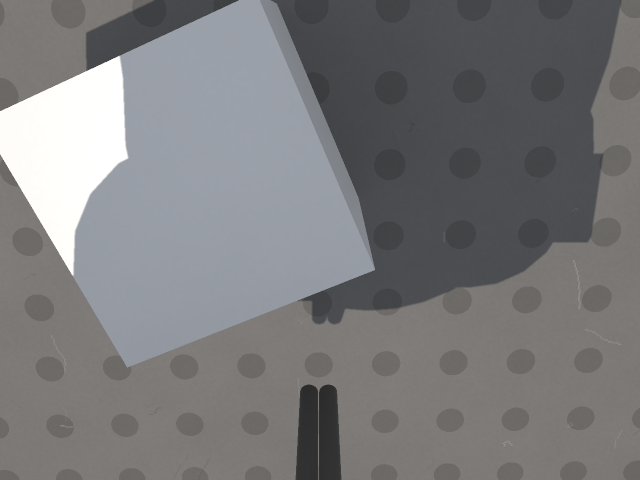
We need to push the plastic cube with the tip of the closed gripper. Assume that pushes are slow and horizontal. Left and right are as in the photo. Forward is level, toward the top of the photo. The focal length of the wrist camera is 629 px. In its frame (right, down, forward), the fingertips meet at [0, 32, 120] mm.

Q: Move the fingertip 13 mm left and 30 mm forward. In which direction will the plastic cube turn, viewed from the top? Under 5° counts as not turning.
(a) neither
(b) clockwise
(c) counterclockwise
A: a

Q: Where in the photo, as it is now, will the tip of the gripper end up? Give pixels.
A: [244, 260]

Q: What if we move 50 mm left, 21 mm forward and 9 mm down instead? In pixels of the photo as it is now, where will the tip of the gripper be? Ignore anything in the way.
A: [57, 284]

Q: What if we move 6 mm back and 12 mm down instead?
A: [318, 400]

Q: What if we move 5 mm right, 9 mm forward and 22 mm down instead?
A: [342, 312]

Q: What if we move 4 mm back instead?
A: [316, 426]
